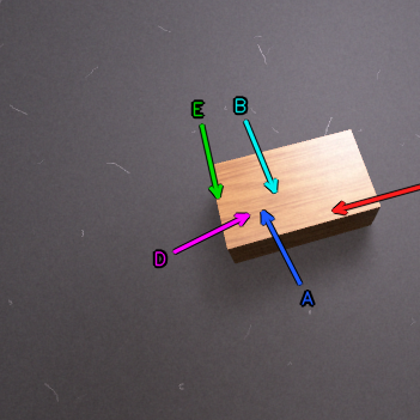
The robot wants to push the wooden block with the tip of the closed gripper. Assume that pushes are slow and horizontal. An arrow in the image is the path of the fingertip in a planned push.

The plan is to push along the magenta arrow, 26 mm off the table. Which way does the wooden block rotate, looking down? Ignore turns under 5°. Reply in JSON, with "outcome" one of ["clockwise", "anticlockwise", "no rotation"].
{"outcome": "no rotation"}
